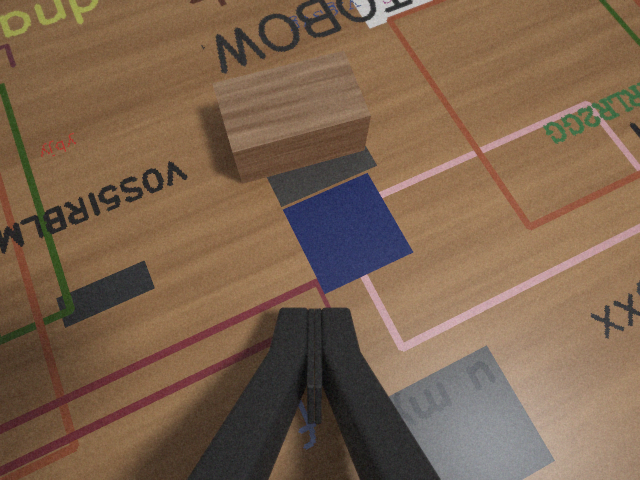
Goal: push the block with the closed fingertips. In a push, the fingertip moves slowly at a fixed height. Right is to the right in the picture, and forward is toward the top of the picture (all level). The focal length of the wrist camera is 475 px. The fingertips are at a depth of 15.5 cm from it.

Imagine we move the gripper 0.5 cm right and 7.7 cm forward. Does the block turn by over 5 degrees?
Yes
